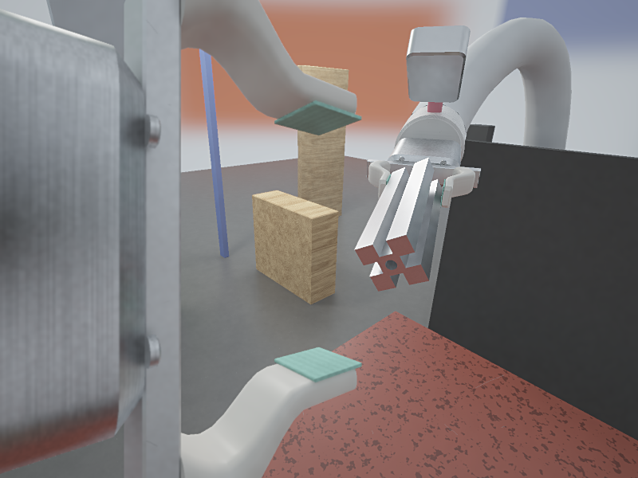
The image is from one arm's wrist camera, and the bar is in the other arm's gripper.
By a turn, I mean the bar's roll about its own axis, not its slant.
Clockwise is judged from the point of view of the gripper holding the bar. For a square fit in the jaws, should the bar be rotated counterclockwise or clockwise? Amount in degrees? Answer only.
Counterclockwise, 28.6°
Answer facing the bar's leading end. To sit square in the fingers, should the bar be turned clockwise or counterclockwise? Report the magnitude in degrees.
Clockwise, 28.6°
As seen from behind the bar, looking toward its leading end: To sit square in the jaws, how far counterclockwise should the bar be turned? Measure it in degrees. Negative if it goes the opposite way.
28.6
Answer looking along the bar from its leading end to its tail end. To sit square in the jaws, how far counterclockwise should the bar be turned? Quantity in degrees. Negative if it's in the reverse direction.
-28.6
